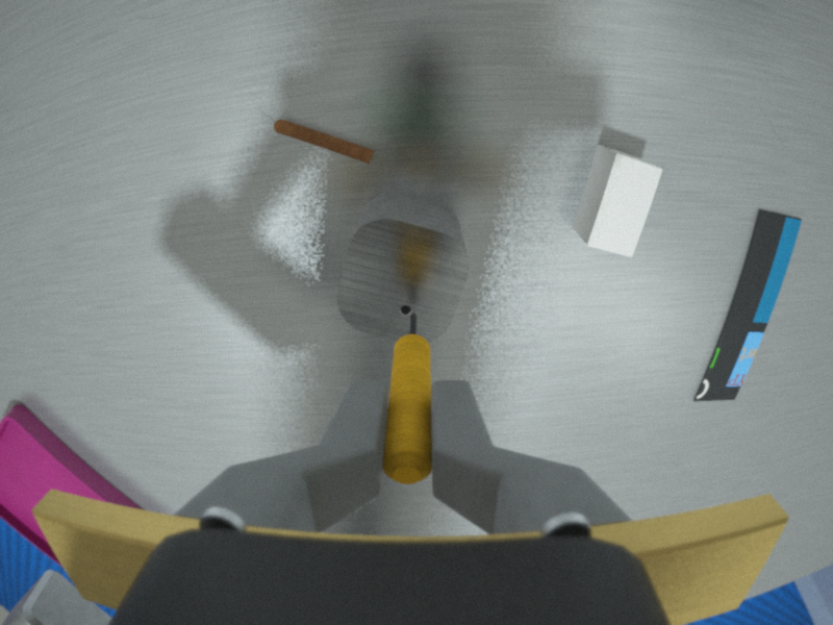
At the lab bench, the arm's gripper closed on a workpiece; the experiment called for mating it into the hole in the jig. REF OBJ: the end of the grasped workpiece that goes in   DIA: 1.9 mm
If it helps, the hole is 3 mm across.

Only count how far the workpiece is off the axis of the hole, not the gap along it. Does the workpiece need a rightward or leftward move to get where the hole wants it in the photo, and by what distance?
Leftward, 2 mm
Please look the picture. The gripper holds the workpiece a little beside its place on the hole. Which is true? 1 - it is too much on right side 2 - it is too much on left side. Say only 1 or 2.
1
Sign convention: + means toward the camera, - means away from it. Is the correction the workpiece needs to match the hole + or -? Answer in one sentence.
The correction is -.
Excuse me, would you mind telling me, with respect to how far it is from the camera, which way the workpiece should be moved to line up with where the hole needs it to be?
Farther from the camera
